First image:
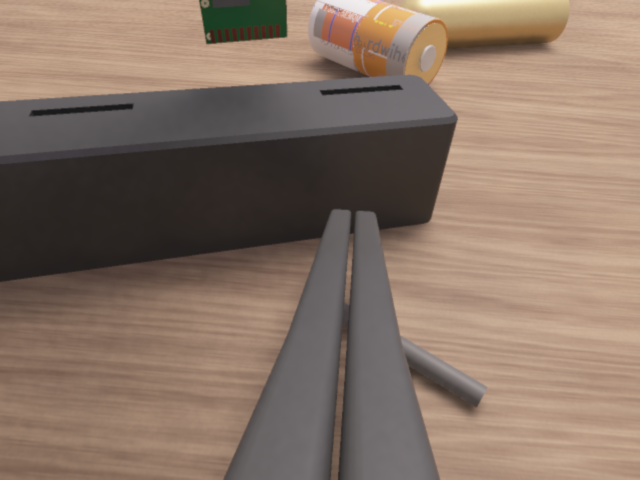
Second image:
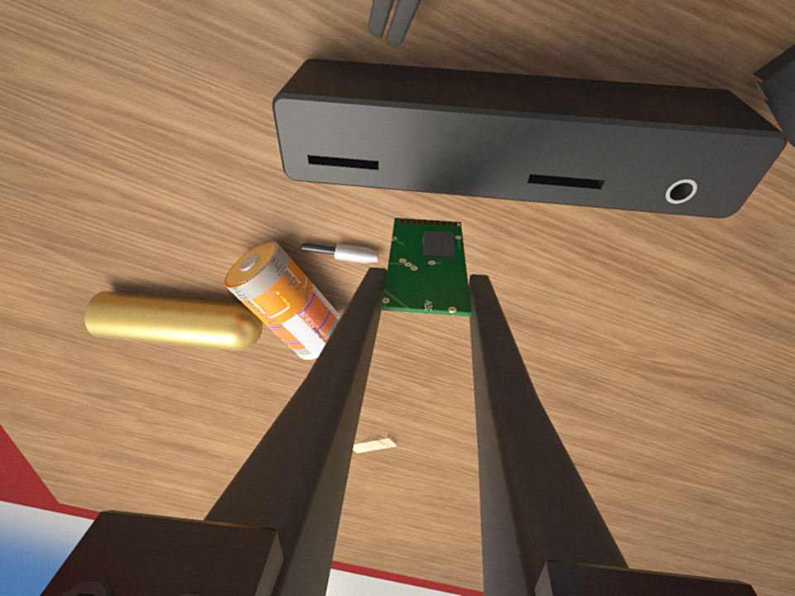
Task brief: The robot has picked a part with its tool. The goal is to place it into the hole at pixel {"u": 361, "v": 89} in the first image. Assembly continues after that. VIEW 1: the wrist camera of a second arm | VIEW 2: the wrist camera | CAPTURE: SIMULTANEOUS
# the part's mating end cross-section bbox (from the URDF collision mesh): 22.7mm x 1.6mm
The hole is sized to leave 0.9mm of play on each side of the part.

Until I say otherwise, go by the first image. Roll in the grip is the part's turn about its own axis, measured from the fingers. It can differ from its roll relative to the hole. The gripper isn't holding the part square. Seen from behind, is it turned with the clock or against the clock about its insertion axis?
It's turned with the clock.
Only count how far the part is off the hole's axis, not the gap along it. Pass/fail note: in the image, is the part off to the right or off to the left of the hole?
Off to the left
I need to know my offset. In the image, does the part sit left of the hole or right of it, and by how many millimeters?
Left of it, 32.9 mm
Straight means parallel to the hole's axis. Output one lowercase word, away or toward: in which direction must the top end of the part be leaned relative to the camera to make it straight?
away
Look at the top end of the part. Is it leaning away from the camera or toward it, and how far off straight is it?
Toward the camera, 7 degrees
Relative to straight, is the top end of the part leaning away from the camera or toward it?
It leans 7 degrees toward the camera.
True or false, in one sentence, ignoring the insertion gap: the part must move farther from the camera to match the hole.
False, it must not move farther from the camera.
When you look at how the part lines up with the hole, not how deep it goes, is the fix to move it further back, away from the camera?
No
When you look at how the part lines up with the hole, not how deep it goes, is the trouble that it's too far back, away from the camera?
Yes
